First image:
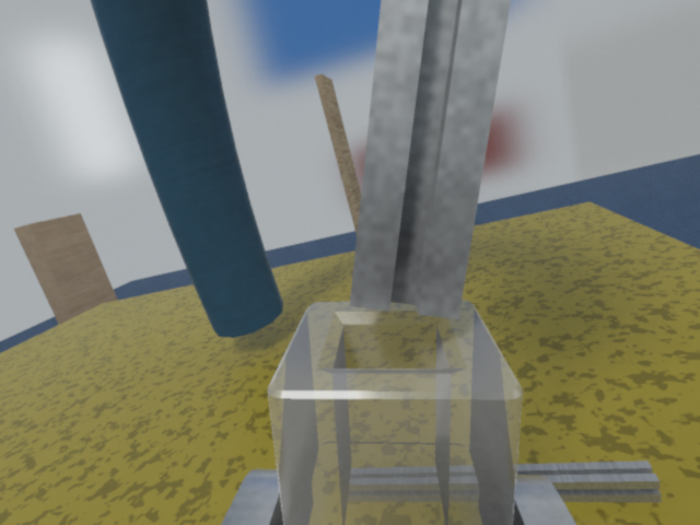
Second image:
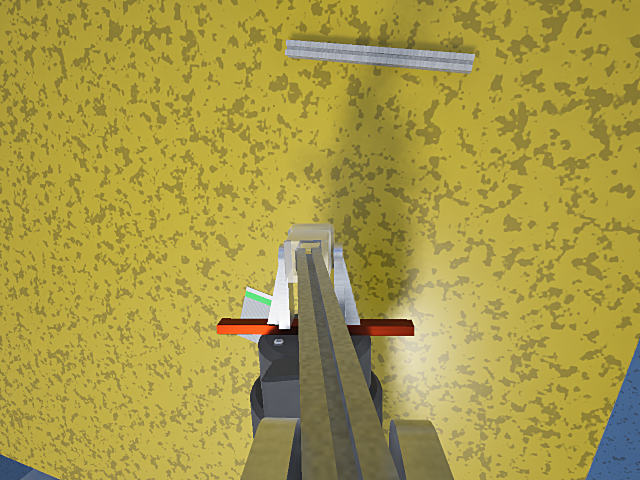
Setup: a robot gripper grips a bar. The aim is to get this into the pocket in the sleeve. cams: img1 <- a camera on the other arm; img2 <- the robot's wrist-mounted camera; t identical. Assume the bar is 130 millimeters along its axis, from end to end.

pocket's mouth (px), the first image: (389, 335)
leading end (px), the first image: (401, 297)
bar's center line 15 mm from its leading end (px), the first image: (420, 148)
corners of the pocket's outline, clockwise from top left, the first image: (343, 315), (436, 314), (451, 362), (331, 362)
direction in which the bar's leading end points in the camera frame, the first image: [-0.10, 0.97, 0.21]
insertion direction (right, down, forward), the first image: [0.05, 0.96, 0.27]
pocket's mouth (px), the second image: (306, 262)
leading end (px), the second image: (308, 258)
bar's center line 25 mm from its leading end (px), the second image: (310, 273)
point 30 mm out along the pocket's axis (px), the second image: (297, 286)
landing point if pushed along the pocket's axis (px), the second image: (309, 256)
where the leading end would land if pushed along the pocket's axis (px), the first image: (401, 325)
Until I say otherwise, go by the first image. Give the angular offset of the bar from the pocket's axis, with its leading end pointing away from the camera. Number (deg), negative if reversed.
-4
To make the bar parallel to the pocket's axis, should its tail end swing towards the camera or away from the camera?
towards
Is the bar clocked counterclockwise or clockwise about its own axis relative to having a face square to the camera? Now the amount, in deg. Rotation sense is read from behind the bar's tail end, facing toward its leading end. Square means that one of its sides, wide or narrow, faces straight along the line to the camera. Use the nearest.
5° counterclockwise
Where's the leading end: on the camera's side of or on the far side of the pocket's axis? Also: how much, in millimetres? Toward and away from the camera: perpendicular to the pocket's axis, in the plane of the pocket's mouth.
3 mm to the far side
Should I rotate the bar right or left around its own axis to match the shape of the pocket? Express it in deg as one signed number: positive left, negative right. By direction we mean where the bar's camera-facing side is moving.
0
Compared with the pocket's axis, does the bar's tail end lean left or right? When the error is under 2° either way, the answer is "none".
right
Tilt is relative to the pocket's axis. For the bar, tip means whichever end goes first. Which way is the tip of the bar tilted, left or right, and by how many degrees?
Left, 8 degrees
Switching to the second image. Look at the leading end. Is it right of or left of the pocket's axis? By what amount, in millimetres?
0 mm
